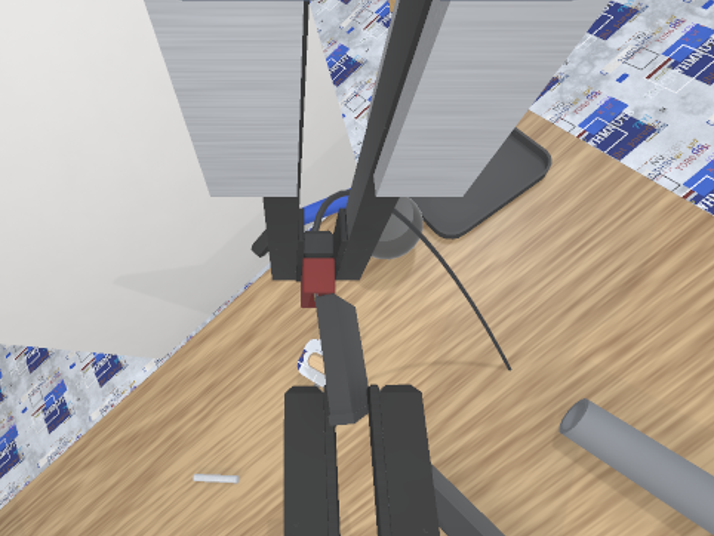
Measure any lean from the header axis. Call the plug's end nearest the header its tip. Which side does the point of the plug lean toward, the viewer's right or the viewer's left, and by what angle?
The viewer's left, 6°
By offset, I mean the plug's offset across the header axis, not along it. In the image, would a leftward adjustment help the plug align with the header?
Yes
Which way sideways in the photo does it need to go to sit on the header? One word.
left
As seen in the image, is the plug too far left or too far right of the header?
Too far right
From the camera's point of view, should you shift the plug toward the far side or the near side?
The far side
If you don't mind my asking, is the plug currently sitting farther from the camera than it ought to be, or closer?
closer
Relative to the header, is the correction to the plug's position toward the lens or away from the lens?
Away from the lens
